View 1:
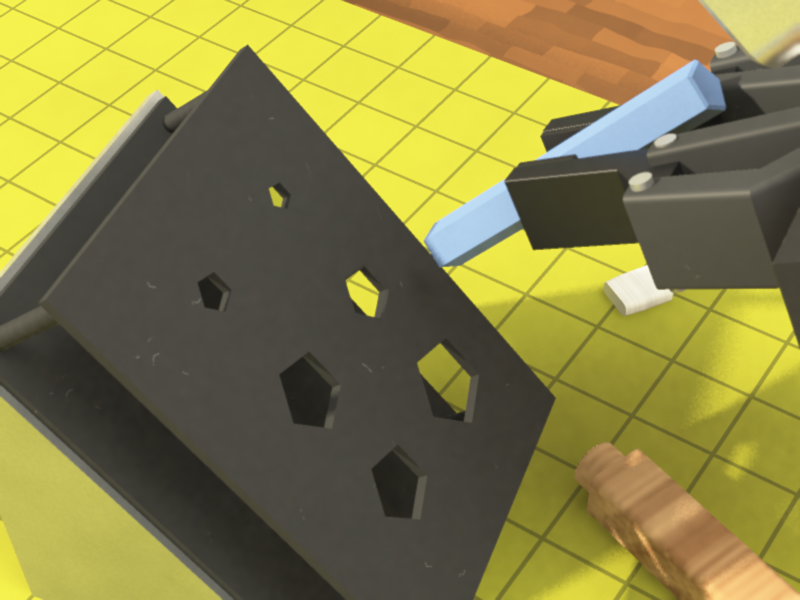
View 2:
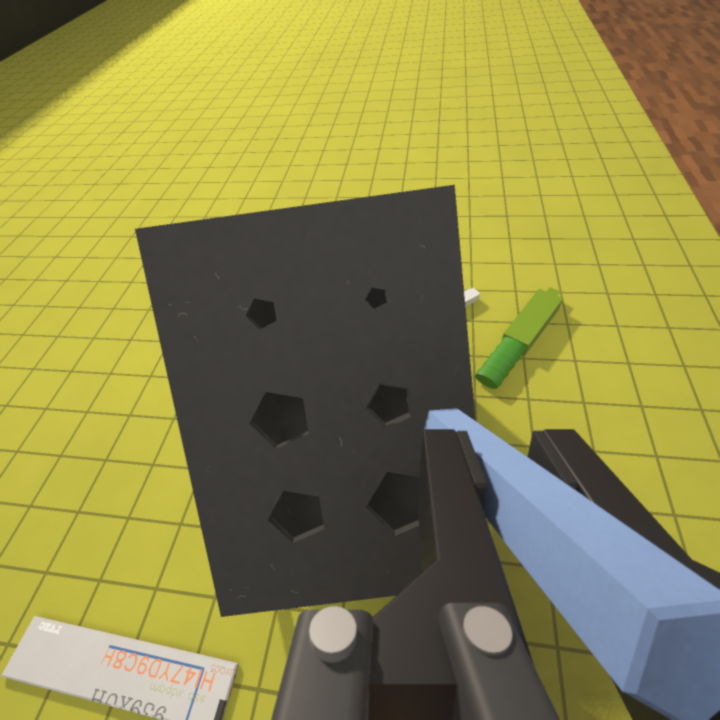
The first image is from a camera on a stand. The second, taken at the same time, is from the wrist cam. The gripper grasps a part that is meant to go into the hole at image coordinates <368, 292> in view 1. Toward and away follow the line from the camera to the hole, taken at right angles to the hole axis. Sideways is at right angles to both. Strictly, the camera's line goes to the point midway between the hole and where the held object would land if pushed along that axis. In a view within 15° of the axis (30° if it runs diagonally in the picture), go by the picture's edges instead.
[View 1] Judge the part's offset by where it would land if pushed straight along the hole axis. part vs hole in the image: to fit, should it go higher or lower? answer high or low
low

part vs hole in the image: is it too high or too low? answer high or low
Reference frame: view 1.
high

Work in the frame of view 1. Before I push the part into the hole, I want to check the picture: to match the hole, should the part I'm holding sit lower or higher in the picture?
lower

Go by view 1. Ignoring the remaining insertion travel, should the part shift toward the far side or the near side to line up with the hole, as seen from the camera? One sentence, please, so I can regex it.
It should shift toward the near side.

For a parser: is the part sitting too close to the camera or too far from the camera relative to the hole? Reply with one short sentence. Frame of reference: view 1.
It is too far from the camera.

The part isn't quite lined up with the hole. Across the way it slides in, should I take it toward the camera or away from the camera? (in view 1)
toward

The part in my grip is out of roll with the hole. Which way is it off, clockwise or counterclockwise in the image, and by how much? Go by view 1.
Counterclockwise, by 14°.

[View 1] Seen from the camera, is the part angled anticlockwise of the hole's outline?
Yes

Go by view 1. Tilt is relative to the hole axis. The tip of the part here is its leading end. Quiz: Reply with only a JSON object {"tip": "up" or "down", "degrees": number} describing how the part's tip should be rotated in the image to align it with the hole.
{"tip": "up", "degrees": 7}

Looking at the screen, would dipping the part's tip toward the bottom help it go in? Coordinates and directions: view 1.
No
